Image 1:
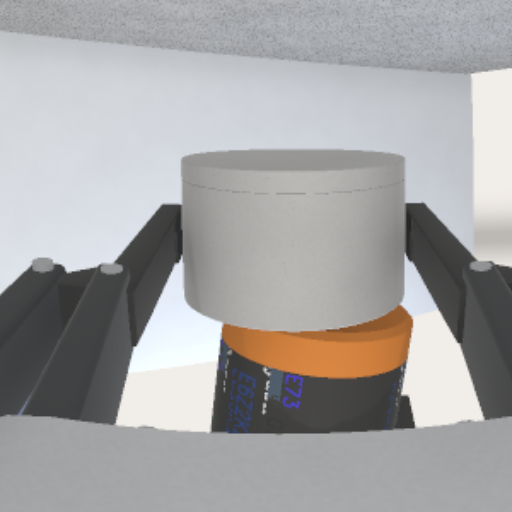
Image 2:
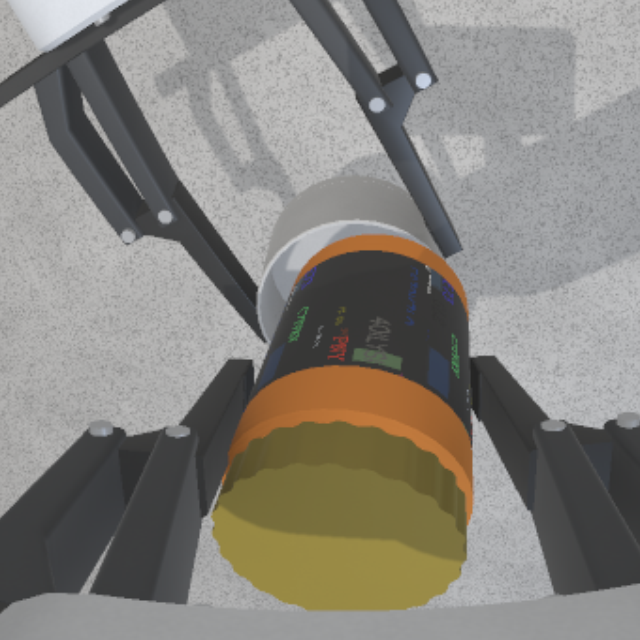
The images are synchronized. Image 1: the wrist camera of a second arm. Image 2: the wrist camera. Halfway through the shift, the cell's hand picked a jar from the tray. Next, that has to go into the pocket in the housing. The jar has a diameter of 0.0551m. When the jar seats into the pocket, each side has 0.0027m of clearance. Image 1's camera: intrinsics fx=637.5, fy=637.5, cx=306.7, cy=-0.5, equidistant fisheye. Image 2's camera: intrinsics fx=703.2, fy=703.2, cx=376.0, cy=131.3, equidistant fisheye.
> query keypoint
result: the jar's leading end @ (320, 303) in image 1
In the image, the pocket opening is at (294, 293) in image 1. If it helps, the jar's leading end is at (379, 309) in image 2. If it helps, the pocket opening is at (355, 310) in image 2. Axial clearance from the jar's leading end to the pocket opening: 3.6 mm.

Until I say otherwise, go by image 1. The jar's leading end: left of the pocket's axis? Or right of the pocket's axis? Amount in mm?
7.6 mm right
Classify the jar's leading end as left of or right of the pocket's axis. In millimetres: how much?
7.6 mm right
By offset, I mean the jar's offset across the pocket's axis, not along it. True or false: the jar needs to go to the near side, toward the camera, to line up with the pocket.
True
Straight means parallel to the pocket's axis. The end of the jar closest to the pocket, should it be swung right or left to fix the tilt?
It should be swung left.
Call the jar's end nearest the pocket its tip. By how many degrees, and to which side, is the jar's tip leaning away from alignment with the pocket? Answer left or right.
7 degrees, right
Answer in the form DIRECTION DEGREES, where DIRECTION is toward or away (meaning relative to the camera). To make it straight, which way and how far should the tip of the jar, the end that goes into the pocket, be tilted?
toward 2
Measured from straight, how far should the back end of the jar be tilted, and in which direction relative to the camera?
2°, away from the camera
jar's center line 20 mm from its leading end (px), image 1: (311, 364)
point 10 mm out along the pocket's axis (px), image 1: (294, 325)
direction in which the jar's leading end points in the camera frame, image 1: [0.13, -0.98, 0.18]
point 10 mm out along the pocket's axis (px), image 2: (355, 327)
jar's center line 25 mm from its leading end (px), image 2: (371, 356)
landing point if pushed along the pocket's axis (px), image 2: (378, 304)
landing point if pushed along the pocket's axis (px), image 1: (320, 292)
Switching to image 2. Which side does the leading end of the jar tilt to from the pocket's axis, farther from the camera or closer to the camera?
closer
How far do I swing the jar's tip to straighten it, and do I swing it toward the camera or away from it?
2°, away from the camera
